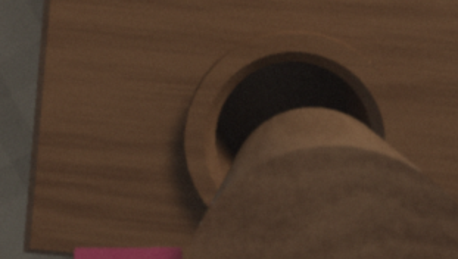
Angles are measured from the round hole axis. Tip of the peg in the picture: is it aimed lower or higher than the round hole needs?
lower

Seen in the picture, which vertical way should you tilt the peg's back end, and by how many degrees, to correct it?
Down, 9°

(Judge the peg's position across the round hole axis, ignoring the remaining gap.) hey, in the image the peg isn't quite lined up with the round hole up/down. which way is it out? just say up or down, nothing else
up

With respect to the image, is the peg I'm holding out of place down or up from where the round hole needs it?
up

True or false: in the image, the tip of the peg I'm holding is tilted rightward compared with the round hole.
True
